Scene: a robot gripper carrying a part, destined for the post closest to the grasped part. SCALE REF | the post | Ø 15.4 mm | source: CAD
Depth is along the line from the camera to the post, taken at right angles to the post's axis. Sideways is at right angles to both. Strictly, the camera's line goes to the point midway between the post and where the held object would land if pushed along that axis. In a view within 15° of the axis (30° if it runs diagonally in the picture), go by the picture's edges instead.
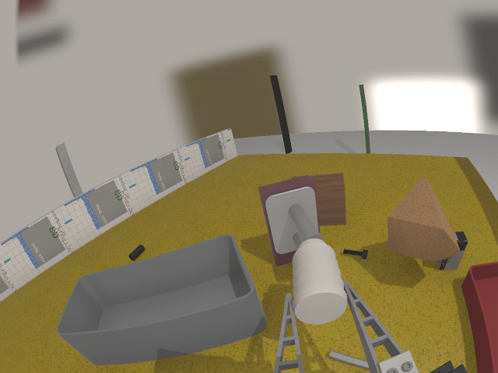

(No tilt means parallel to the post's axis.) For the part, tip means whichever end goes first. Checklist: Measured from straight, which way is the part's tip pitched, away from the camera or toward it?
The tip is pitched 9° away from the camera.
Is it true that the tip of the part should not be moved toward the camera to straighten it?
No
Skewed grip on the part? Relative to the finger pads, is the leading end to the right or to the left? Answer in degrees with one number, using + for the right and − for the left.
7
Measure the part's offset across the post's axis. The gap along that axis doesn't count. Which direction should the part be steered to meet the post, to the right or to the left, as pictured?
It should be steered to the right.
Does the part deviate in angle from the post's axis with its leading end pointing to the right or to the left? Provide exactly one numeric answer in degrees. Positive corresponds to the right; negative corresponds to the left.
11
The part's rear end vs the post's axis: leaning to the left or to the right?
left
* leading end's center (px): (312, 251)
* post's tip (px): (314, 242)
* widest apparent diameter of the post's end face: 18 px
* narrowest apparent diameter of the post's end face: 13 px
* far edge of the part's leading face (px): (318, 261)
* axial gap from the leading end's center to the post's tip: 9 mm
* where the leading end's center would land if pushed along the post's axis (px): (309, 244)
